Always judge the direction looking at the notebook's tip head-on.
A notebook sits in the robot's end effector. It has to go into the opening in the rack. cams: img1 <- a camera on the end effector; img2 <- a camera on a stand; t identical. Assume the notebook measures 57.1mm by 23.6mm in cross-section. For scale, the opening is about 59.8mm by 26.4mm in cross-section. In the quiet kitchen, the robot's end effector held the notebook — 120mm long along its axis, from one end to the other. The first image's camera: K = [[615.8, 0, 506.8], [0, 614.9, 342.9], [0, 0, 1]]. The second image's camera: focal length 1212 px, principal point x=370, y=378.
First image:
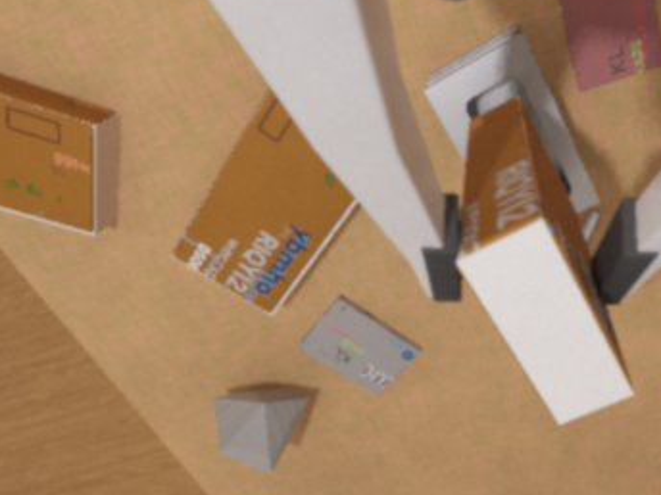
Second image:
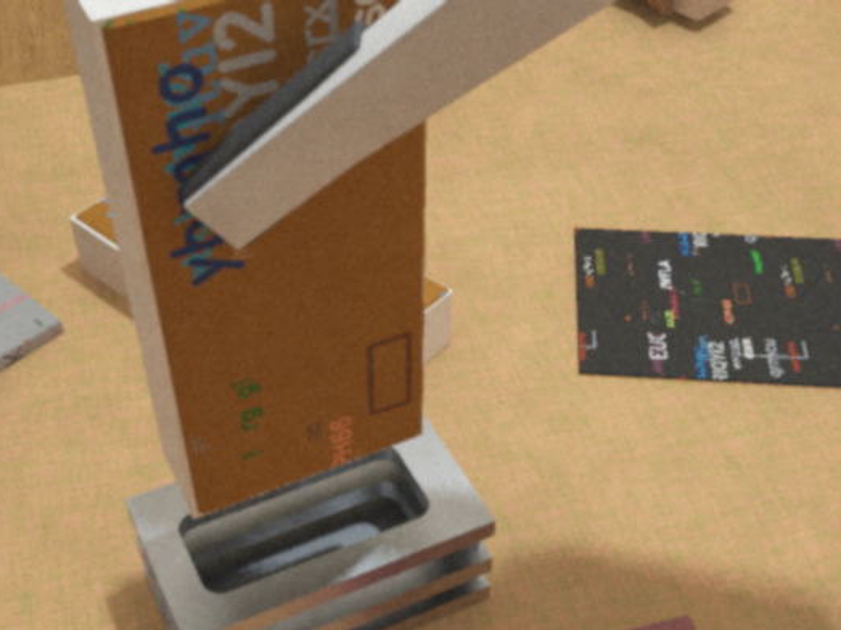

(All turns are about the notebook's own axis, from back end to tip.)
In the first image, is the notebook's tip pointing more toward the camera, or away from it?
Away

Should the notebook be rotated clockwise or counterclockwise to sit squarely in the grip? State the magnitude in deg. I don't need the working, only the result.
30 degrees counterclockwise
